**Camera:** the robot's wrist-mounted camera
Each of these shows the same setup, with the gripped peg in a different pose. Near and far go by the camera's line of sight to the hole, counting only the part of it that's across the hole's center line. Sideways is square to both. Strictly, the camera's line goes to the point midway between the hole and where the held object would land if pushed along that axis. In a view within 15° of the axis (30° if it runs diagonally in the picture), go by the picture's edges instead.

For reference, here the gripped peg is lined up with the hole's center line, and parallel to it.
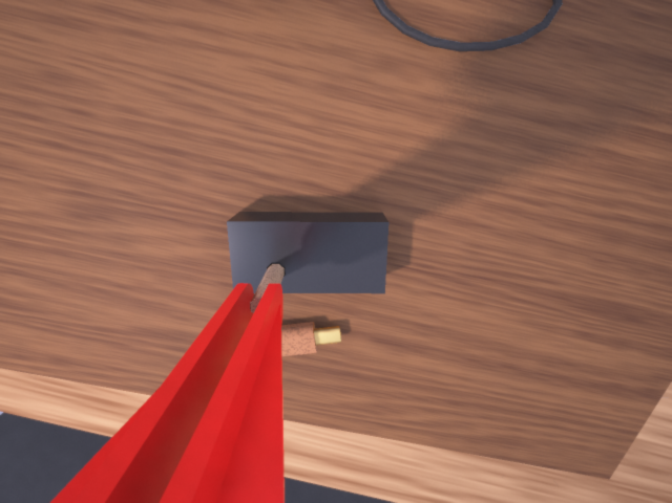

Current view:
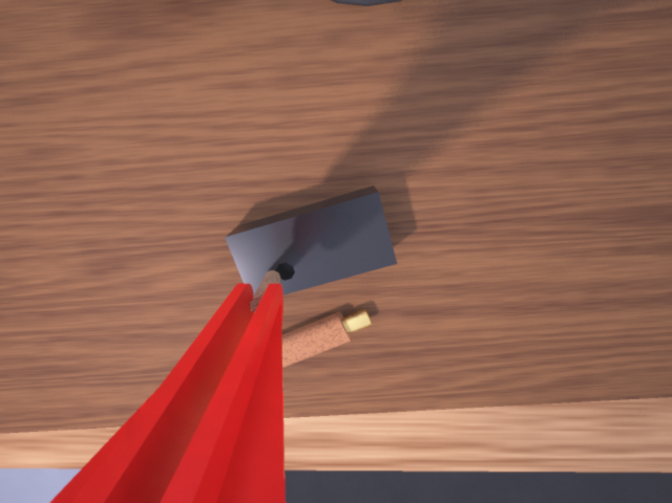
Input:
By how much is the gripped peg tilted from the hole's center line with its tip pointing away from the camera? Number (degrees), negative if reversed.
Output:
7
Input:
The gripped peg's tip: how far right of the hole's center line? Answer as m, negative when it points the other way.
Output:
-0.0043
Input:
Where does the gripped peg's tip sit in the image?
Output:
(272, 278)
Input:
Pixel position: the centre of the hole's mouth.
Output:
(285, 271)

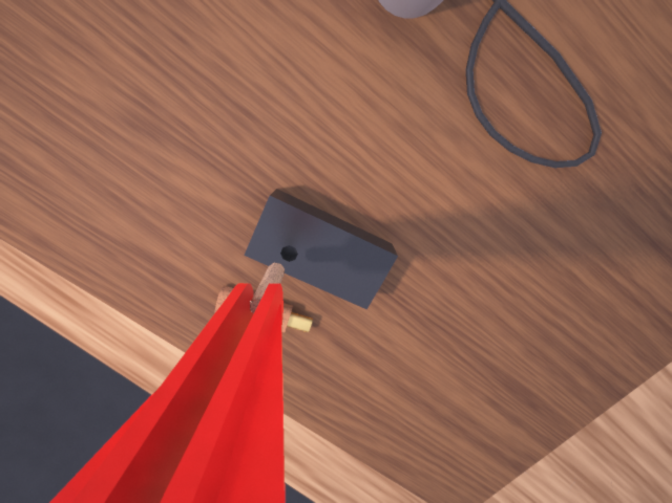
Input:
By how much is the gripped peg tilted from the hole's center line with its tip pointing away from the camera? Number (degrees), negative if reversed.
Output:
0
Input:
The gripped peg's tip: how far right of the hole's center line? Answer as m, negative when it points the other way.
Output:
-0.0025
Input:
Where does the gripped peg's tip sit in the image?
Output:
(276, 270)
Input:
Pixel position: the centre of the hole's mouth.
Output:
(289, 253)

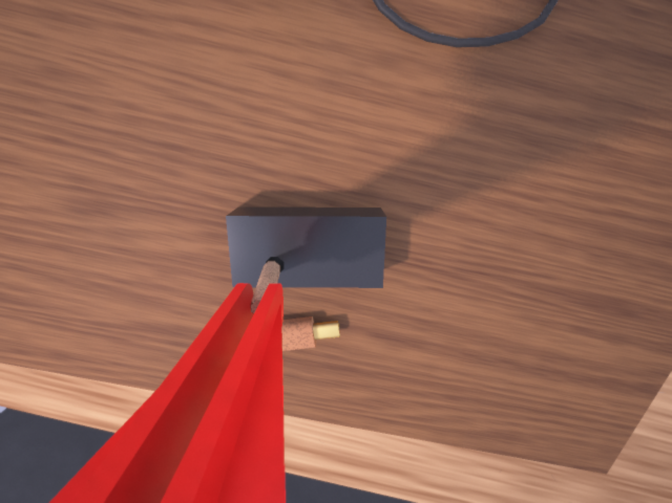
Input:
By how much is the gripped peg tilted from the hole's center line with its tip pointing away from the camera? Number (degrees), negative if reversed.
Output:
-1
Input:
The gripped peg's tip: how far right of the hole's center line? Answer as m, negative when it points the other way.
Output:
-0.0006
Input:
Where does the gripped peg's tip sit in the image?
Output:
(271, 268)
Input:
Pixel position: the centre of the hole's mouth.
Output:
(274, 265)
